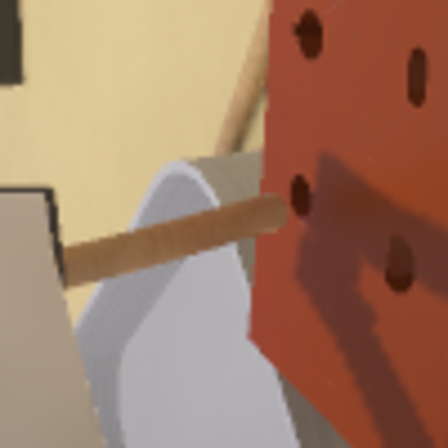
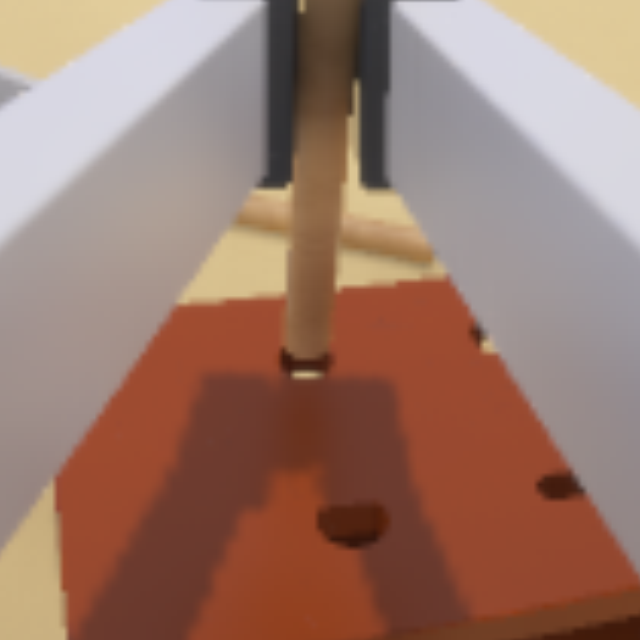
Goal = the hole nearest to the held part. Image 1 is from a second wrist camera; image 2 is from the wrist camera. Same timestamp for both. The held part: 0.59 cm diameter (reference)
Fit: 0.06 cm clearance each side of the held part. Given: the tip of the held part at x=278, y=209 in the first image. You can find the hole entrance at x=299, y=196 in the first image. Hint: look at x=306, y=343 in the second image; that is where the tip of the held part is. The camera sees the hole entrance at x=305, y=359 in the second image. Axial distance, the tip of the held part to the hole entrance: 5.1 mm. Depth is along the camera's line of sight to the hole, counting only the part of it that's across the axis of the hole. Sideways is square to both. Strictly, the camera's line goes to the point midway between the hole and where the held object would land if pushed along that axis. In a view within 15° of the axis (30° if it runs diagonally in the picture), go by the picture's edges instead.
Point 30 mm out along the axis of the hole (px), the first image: x=122, y=222
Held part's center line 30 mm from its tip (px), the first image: x=113, y=256
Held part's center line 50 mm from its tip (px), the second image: x=327, y=56
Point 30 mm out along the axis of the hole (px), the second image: x=312, y=175
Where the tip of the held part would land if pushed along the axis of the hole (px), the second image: x=305, y=371
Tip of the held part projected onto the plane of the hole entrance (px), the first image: x=306, y=204
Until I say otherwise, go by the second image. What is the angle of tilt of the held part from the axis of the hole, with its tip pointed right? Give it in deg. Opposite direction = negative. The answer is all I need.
-1.2
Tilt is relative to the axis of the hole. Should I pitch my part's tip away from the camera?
No.
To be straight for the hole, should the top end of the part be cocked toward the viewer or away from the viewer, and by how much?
Away from the viewer, 12.0°
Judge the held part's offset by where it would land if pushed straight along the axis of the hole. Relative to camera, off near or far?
Near
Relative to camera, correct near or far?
Far
